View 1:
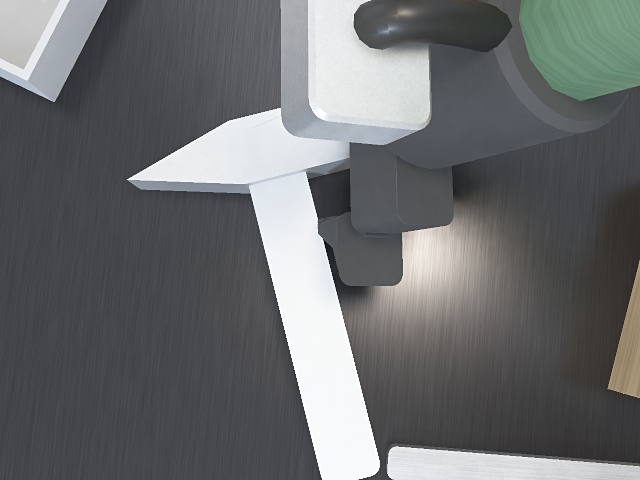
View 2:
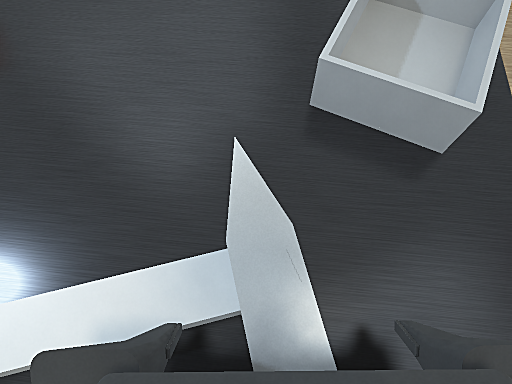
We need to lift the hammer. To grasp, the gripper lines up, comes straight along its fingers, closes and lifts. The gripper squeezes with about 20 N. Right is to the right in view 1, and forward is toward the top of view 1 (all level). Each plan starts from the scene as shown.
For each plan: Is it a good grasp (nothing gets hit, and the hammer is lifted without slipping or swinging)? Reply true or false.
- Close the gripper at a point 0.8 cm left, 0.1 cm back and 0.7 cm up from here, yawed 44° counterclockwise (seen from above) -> false
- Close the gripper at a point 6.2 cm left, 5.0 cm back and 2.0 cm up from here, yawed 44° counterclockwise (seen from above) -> false
